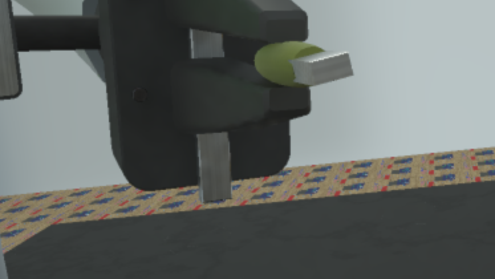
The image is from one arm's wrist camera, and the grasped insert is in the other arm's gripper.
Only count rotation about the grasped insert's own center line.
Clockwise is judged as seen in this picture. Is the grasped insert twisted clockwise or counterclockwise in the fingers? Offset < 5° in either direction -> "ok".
Counterclockwise
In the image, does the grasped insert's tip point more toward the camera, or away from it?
Toward
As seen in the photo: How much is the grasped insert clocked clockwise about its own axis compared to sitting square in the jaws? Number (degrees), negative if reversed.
-12
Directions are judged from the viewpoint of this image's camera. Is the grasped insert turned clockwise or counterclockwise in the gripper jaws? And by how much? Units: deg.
12° counterclockwise
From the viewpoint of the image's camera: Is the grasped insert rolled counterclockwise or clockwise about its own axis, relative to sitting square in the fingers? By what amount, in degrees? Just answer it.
12° counterclockwise
